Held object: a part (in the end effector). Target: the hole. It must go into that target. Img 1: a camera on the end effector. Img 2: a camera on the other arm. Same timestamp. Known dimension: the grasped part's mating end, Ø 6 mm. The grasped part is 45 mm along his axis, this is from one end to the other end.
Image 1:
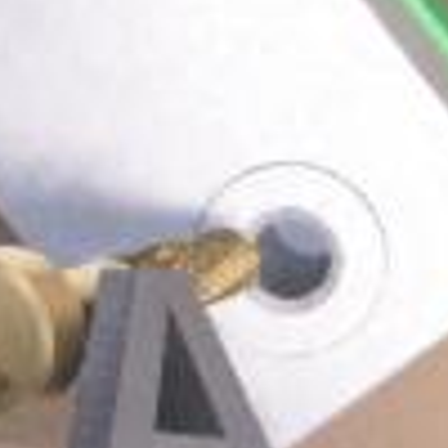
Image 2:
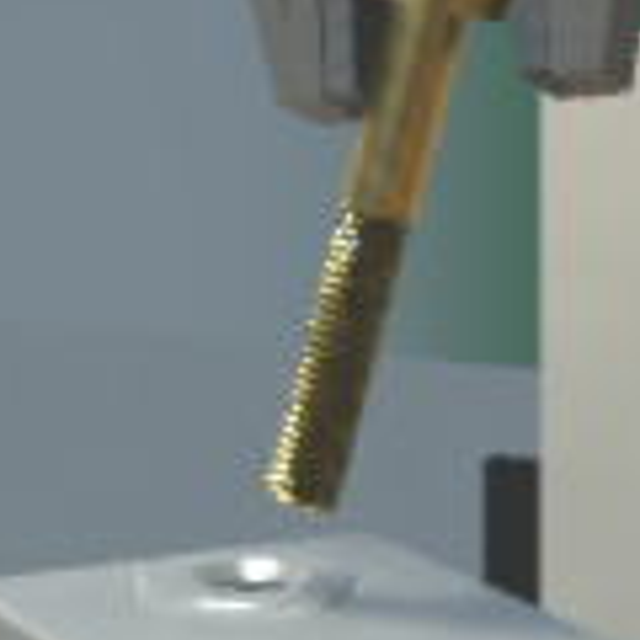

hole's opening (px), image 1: (288, 261)
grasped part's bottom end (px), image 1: (228, 262)
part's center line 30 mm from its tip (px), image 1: (73, 310)
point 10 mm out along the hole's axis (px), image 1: (278, 280)
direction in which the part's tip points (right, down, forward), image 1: [0.44, -0.12, 0.89]
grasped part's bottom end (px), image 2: (301, 498)
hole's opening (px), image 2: (248, 575)
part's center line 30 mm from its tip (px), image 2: (398, 127)
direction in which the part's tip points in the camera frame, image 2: [-0.23, 0.94, 0.24]
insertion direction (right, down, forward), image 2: [0.02, 0.99, 0.15]
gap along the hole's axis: 6.5 mm
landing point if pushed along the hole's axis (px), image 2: (302, 580)
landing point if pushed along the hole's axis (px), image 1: (236, 251)

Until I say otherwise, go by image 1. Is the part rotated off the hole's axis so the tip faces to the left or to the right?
right

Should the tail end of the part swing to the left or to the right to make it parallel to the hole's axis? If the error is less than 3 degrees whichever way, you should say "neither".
right

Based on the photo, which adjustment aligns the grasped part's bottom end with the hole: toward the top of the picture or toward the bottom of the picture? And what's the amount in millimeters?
down, 0.8 mm

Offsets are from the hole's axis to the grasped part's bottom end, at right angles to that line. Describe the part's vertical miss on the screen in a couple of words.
Too far up
